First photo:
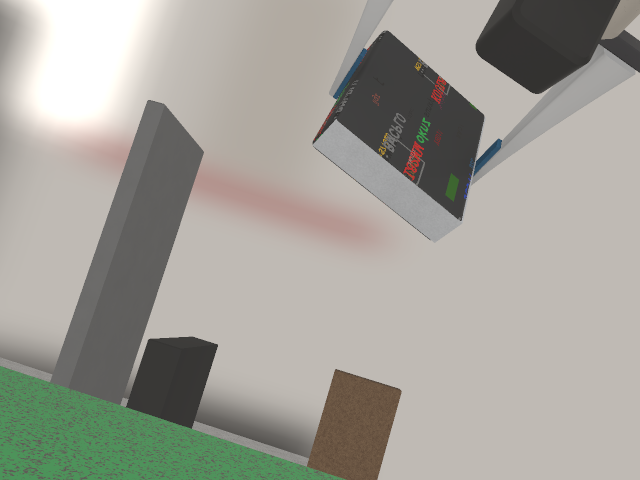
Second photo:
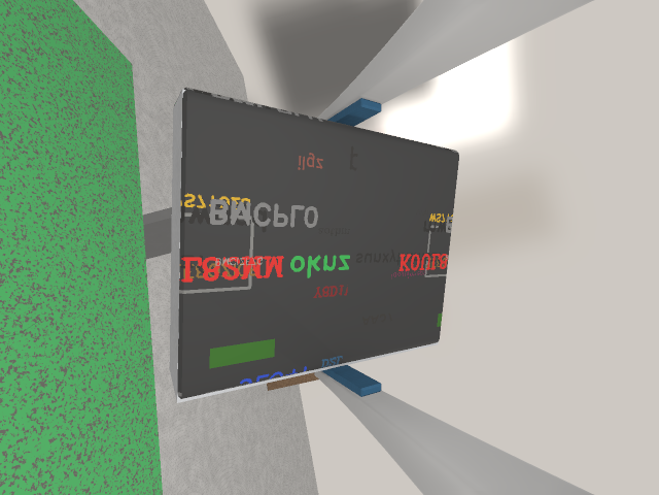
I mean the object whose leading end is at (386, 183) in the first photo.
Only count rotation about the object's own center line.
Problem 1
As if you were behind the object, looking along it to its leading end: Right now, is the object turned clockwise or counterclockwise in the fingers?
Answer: counterclockwise

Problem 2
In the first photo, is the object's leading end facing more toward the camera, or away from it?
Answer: toward

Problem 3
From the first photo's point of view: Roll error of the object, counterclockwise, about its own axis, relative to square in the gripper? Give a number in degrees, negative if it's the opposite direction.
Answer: -7.5

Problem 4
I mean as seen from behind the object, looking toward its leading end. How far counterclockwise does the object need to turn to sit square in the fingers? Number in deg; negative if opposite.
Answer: -7.5

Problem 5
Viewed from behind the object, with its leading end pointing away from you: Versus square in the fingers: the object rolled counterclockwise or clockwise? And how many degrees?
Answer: 7.5 deg counterclockwise
